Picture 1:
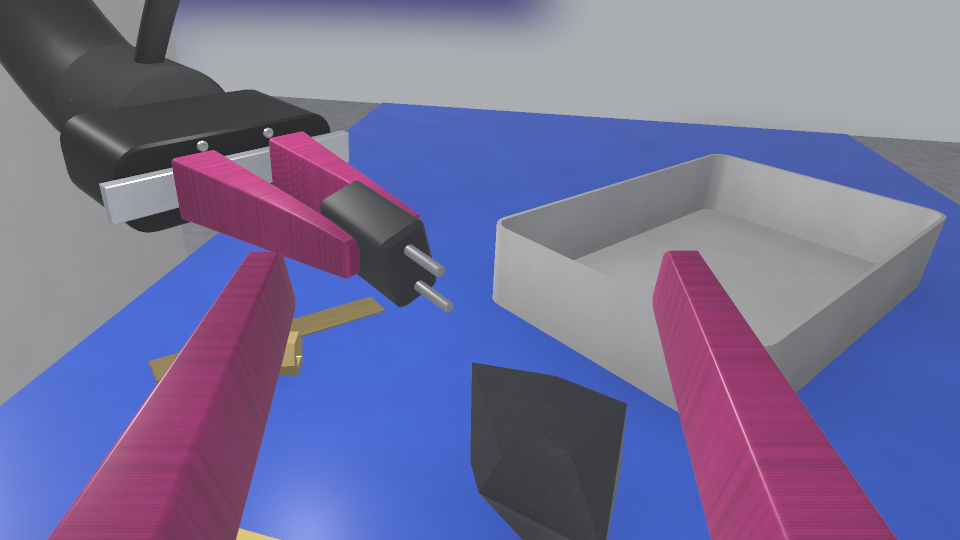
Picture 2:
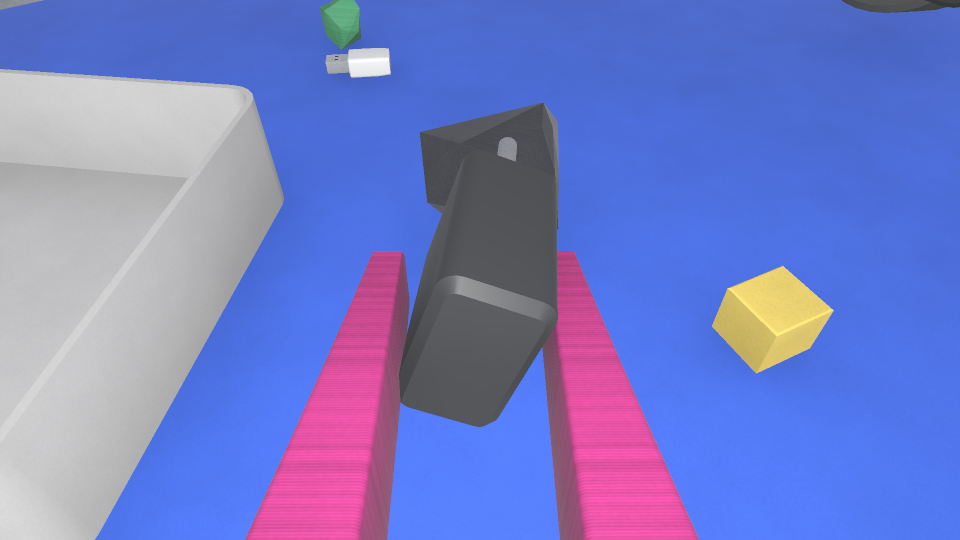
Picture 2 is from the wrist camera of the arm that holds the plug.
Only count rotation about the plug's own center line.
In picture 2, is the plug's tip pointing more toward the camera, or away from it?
Away
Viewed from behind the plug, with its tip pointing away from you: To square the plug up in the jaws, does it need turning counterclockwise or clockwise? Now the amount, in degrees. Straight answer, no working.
Counterclockwise, 19 deg
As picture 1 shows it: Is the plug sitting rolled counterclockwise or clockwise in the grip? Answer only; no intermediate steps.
Counterclockwise
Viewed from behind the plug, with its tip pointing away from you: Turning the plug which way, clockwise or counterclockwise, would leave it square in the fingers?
Counterclockwise
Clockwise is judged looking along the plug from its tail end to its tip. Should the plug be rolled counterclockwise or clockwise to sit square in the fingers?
Counterclockwise
